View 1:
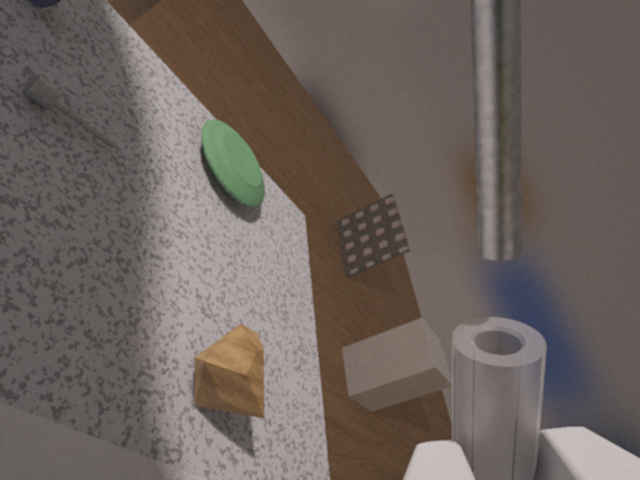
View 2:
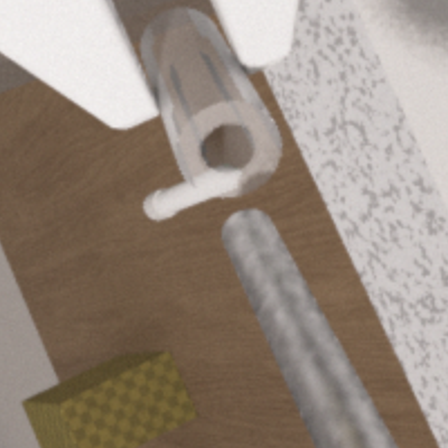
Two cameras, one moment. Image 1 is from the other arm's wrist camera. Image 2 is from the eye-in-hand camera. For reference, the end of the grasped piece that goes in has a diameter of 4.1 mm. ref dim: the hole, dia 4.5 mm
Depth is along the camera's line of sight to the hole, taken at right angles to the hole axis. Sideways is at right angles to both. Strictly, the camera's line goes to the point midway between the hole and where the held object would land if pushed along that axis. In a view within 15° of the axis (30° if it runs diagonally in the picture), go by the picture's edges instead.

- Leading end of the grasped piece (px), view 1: [499, 253]
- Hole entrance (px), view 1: [497, 339]
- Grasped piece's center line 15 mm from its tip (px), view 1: [497, 98]
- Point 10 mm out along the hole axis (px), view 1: [501, 246]
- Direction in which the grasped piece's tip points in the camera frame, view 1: [0.13, 0.94, 0.30]
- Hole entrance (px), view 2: [229, 150]
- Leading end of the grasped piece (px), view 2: [247, 232]
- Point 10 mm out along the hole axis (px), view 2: [253, 202]
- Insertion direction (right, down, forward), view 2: [0.00, -0.38, 0.93]
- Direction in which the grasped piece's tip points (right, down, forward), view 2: [-0.05, -0.40, 0.91]
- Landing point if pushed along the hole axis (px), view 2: [229, 189]
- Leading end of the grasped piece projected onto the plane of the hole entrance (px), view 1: [497, 320]
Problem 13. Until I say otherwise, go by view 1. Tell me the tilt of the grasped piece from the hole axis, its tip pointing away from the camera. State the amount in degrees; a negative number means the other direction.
-2
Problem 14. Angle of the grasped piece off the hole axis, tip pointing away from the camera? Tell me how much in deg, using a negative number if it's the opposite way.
-2
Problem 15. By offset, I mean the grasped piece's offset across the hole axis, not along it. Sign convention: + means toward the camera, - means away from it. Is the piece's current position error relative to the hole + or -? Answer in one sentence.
The error is -.
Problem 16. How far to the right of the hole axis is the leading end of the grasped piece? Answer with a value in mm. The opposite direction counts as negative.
-0.1
